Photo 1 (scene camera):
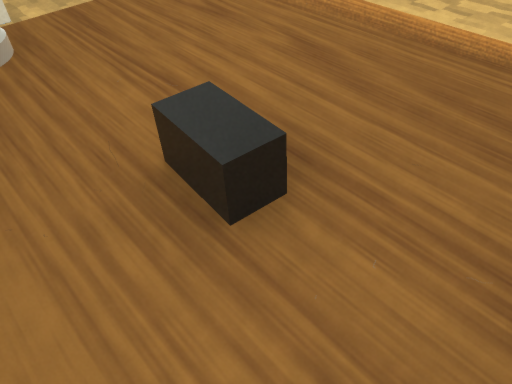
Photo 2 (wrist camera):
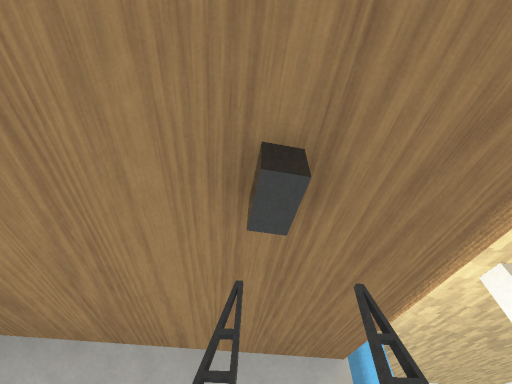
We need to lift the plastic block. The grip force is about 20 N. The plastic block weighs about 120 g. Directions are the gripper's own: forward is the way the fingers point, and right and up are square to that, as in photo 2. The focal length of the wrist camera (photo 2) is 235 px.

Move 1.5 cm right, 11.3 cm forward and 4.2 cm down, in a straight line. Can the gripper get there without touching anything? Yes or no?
No
